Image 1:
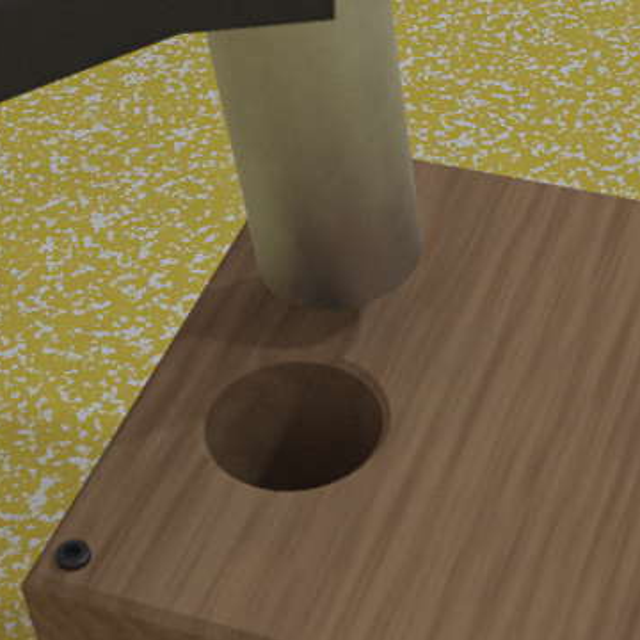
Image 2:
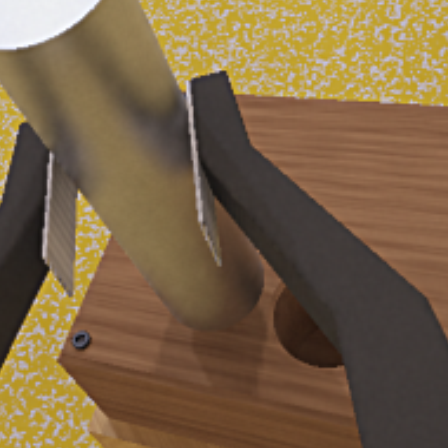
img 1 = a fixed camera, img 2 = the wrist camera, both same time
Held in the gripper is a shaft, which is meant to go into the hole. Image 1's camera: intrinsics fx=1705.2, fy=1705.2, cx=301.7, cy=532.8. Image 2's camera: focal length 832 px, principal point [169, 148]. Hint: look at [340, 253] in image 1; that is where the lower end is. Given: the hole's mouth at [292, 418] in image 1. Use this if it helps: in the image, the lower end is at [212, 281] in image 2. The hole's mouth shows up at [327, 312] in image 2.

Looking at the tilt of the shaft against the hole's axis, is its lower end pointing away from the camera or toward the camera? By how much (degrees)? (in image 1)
1° toward

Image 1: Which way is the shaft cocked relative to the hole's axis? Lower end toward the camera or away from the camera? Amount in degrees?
1° toward

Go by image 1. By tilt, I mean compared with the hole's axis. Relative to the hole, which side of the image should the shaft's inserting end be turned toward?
Left

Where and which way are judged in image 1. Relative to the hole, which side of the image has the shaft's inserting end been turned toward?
Right

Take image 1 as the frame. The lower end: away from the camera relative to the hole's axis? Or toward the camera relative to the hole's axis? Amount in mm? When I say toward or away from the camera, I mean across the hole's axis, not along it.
23.2 mm away

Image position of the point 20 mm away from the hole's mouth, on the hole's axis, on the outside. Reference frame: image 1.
[281, 312]

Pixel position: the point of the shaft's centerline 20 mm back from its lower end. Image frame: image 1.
[319, 139]

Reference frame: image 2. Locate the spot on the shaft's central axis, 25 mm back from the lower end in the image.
[181, 228]

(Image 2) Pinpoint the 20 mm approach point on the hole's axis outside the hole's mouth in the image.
[313, 266]

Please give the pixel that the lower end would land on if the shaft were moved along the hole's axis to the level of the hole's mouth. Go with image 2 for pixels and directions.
[222, 301]

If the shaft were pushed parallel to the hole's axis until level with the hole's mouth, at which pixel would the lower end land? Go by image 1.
[343, 301]

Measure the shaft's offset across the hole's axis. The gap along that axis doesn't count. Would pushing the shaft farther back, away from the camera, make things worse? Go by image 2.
Yes

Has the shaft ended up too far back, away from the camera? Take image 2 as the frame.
Yes
